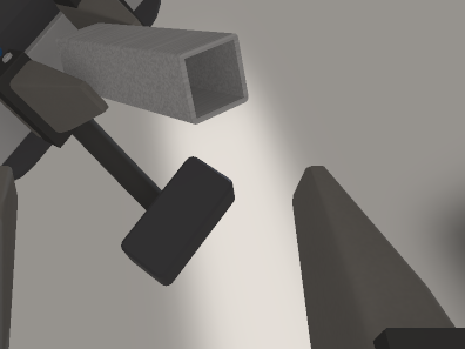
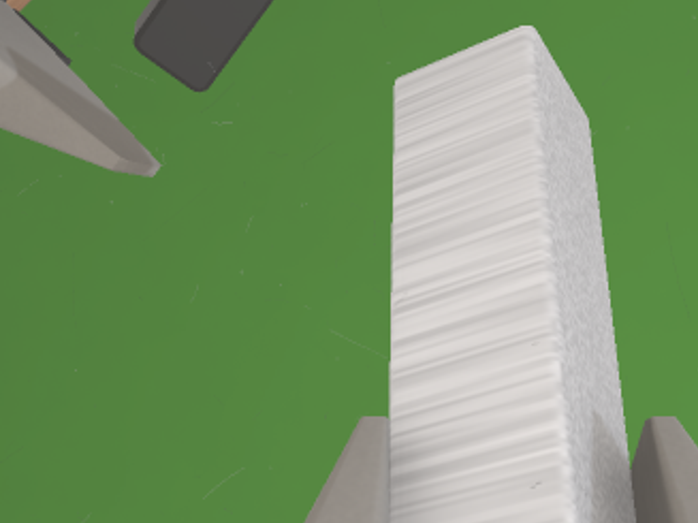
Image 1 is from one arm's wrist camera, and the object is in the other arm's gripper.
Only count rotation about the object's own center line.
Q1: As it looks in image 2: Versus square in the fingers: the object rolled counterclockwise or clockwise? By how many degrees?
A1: 28.9° counterclockwise
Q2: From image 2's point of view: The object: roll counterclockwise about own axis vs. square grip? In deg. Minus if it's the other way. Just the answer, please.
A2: 28.9
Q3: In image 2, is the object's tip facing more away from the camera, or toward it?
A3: Away
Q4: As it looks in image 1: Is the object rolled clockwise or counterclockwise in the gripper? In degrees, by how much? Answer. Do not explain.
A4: 28.9° clockwise
